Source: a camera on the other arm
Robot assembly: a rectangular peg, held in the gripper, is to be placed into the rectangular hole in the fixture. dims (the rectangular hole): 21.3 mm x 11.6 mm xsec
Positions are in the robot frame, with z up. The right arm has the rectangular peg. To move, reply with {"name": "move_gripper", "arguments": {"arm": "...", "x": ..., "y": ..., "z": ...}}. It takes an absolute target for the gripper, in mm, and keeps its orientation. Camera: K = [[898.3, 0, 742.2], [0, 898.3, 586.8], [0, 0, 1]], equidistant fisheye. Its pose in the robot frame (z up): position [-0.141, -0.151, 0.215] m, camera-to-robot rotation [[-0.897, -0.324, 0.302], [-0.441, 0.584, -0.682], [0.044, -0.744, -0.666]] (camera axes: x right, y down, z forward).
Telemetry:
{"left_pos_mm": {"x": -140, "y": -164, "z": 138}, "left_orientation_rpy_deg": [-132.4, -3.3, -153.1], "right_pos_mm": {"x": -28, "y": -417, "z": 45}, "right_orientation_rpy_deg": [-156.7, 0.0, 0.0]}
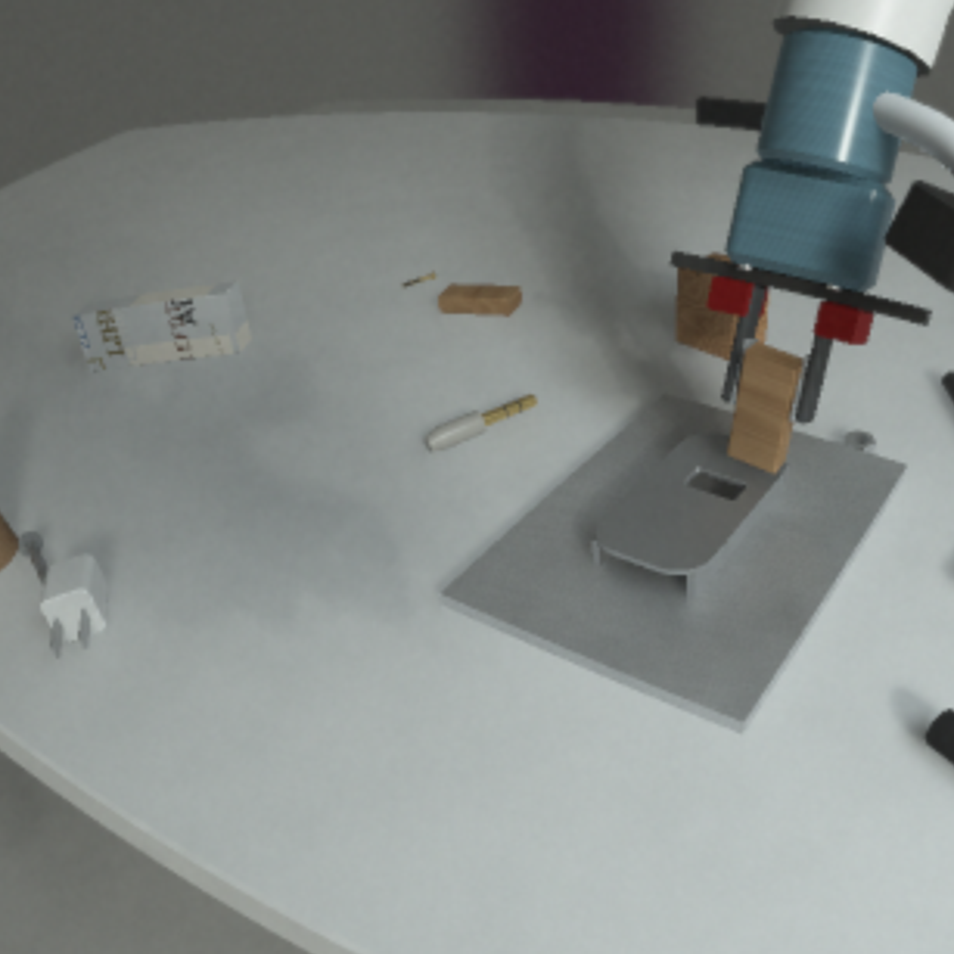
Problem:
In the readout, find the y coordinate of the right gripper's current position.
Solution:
-417 mm
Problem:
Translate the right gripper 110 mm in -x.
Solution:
{"name": "move_gripper", "arguments": {"arm": "right", "x": -138, "y": -417, "z": 45}}
